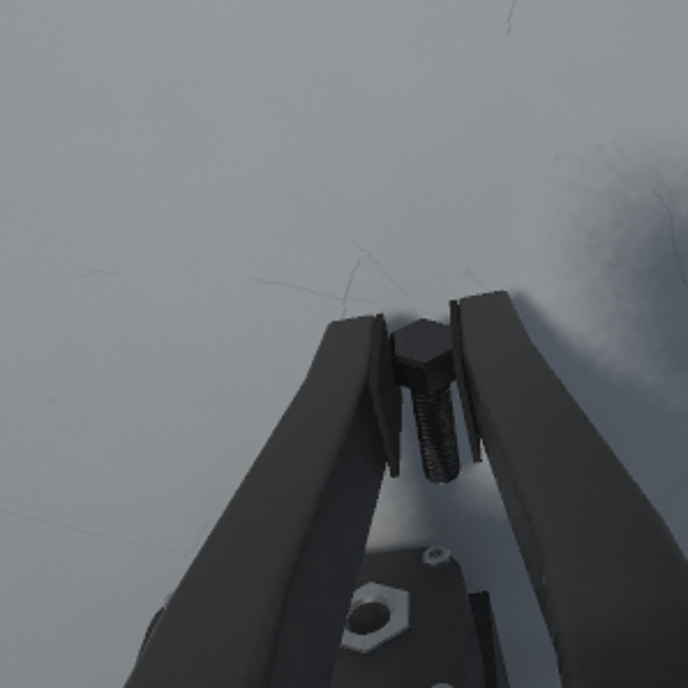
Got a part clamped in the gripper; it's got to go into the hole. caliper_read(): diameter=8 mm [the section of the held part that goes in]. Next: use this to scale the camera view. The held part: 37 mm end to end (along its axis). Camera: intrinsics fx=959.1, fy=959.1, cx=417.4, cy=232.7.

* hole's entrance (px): [367, 614]
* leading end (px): [442, 470]
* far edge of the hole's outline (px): [365, 599]
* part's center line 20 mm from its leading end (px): [432, 403]
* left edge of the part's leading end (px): [424, 474]
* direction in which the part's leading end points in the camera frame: [0.11, 0.81, 0.58]
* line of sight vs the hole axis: 49.1°
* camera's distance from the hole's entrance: 21.6 cm
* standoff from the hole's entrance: 24.2 mm
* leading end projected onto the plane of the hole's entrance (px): [463, 561]
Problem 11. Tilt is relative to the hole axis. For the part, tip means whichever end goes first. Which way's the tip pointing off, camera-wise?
Away from the camera.
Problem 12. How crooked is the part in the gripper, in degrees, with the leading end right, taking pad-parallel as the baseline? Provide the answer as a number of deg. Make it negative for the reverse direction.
-4.7
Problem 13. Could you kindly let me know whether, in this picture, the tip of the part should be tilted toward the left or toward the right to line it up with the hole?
The tip should be tilted toward the right.
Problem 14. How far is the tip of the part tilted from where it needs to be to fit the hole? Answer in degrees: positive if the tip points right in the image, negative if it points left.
-2.3°
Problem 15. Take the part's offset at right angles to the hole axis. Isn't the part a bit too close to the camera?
No
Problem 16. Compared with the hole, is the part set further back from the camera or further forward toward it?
Further back
